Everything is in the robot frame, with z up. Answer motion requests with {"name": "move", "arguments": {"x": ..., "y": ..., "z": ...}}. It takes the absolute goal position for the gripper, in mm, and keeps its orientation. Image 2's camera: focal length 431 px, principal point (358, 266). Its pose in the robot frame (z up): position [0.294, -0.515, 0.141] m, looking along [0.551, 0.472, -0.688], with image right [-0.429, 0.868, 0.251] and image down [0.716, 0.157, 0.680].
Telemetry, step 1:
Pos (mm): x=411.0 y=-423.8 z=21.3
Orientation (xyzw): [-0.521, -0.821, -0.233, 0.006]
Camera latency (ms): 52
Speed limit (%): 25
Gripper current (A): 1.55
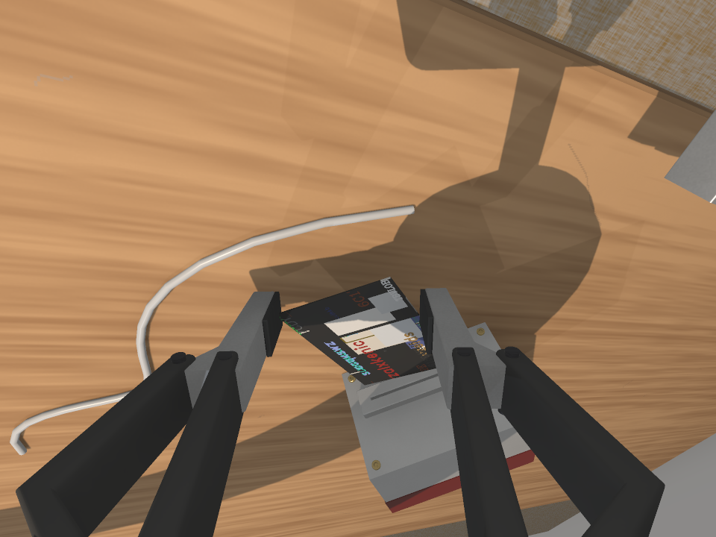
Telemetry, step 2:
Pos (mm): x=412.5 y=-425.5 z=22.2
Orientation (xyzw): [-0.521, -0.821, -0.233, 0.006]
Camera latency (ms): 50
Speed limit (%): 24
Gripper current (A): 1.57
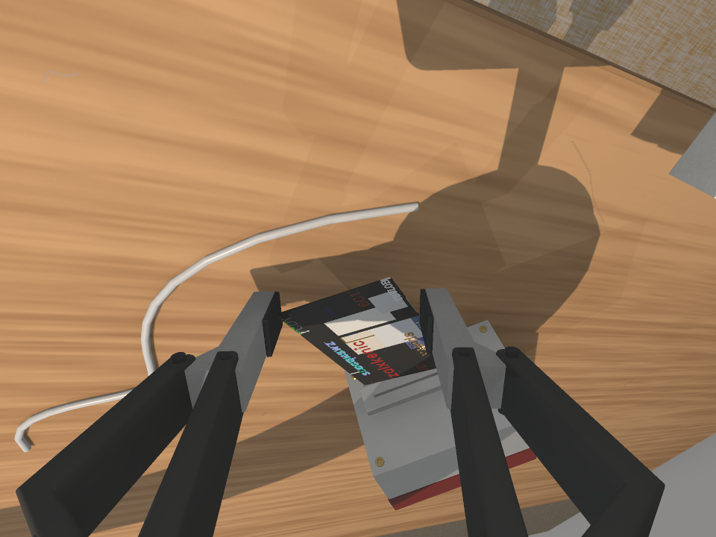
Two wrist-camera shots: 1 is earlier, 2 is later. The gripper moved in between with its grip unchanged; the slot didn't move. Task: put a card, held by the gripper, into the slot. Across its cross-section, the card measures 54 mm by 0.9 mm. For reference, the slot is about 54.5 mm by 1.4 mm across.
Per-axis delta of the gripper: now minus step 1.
x=1.5 y=-1.7 z=0.9
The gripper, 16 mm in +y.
{"name": "move", "arguments": {"x": 412.5, "y": -409.5, "z": 22.2}}
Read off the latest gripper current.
1.57 A
